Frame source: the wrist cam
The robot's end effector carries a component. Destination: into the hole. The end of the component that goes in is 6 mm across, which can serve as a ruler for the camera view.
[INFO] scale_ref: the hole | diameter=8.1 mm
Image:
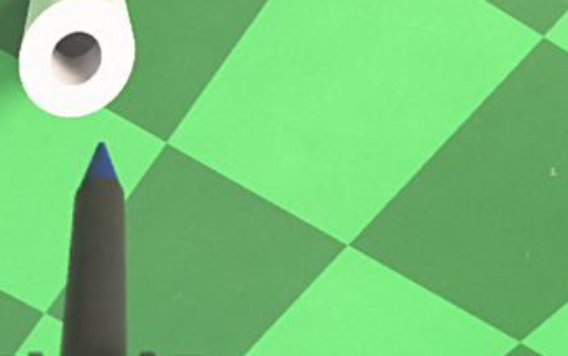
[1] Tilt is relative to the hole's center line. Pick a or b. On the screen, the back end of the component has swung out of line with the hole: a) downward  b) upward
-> a
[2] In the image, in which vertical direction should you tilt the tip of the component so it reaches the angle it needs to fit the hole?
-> Down
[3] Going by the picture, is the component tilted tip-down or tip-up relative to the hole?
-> tip-up
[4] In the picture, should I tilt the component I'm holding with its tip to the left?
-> Yes
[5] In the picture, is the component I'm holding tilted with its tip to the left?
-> No
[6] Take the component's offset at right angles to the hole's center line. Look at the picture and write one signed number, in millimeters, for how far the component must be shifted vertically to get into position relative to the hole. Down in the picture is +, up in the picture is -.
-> -8 mm
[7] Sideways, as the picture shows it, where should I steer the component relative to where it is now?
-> Further left
